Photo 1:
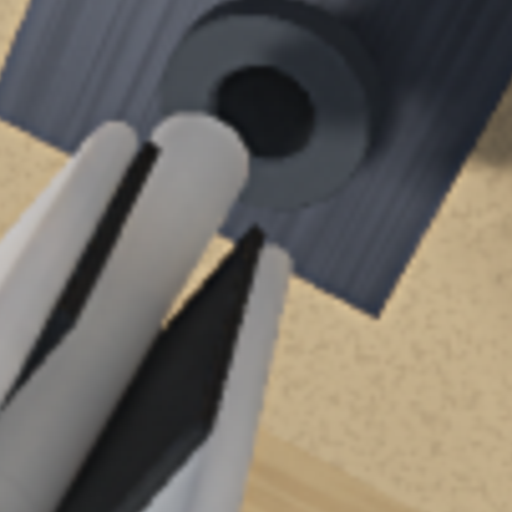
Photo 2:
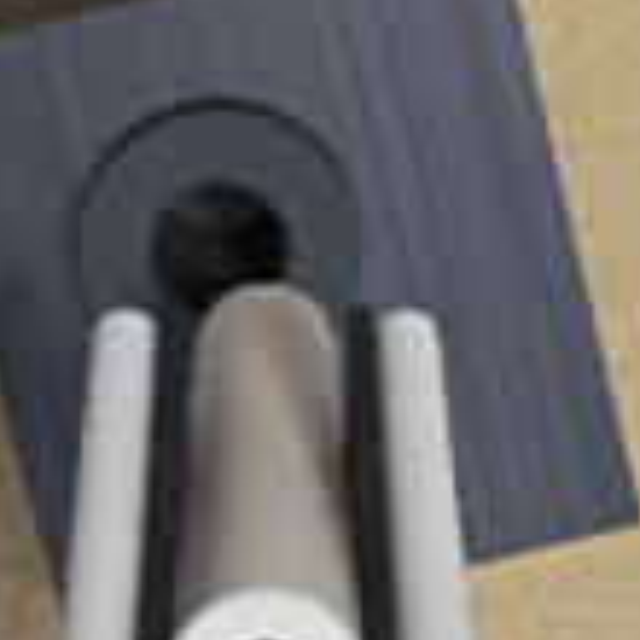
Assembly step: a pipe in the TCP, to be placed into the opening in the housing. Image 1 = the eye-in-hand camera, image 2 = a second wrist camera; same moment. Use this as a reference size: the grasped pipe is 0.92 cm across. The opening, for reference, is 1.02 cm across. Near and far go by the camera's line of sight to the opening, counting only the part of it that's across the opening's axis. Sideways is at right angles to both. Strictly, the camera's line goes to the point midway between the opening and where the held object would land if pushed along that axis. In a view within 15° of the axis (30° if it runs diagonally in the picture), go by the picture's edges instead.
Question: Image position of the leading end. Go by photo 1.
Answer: [199, 158]
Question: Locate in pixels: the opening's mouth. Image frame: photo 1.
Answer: [262, 116]
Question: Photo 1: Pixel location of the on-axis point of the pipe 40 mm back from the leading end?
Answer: [3, 468]
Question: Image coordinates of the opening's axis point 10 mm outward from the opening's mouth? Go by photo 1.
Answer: [227, 170]
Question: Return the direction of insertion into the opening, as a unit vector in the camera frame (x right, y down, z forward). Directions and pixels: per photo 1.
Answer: [0.20, -0.36, 0.91]
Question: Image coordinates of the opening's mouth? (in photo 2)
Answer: [218, 252]
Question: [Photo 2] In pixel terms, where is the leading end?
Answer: [265, 350]
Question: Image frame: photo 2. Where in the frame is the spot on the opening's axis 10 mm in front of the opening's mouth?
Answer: [219, 294]
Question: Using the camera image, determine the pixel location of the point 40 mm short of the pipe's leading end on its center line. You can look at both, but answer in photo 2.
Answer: [265, 611]
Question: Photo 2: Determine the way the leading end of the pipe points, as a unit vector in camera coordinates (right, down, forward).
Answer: [0.01, -0.13, 0.99]
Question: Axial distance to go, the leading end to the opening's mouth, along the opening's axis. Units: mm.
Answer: 14.6 mm
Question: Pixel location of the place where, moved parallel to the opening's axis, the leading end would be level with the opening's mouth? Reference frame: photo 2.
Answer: [260, 285]
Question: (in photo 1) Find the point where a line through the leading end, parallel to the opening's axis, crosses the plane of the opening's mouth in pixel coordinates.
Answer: [252, 79]
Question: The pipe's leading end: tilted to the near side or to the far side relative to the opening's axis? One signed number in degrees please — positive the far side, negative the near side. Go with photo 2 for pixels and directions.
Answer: 0.6
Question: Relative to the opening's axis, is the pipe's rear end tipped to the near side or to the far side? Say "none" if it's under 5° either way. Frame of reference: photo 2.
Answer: none
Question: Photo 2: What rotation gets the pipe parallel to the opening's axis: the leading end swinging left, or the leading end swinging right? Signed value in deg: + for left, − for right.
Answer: 1.2
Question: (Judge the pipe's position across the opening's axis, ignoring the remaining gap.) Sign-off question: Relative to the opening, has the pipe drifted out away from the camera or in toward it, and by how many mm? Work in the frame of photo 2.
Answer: Out away from the camera, 2.6 mm
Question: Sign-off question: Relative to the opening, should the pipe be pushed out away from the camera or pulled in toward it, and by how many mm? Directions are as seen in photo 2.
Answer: In toward the camera, 2.6 mm
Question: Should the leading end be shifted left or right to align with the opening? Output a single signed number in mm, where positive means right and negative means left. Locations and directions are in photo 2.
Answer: -3.0
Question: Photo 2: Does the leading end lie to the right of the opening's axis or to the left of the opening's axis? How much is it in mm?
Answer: right, 3.0 mm
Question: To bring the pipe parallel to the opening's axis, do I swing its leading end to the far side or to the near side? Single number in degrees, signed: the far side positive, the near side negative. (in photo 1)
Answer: 0.8
